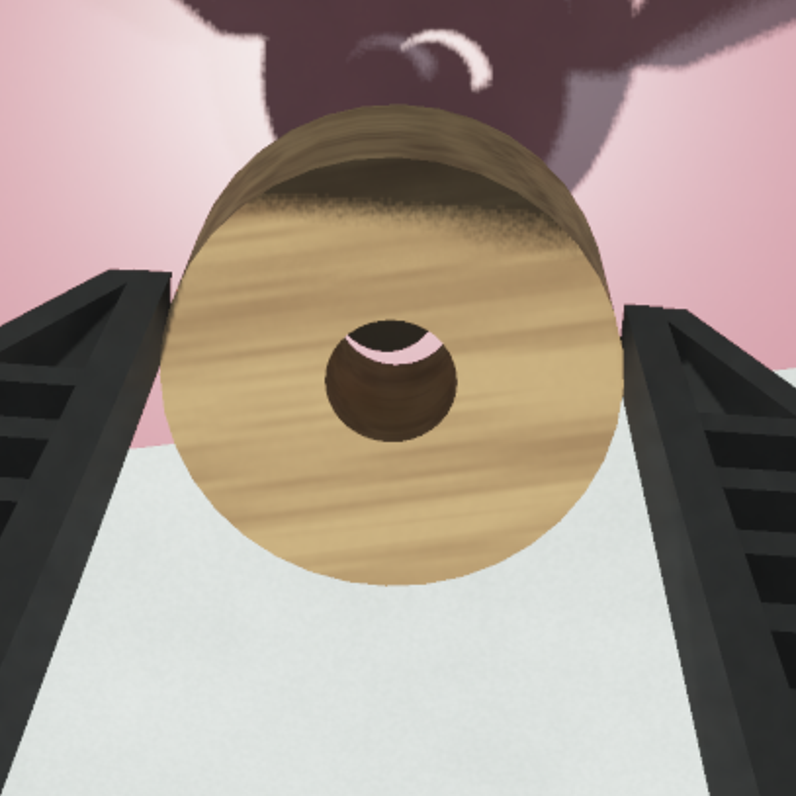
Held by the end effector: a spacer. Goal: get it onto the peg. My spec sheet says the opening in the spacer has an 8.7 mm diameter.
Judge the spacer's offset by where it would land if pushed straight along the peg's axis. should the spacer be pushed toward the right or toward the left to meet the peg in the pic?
toward the left
